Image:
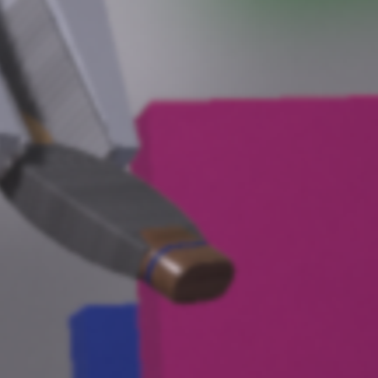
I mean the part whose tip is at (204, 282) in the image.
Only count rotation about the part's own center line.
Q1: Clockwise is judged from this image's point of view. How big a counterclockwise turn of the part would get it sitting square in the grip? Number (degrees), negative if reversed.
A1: -7.1
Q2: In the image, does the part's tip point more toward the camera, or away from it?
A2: toward
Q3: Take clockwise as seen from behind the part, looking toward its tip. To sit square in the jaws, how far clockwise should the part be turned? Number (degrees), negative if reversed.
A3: -7.1
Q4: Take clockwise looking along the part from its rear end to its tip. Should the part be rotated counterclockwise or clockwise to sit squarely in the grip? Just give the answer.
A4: counterclockwise
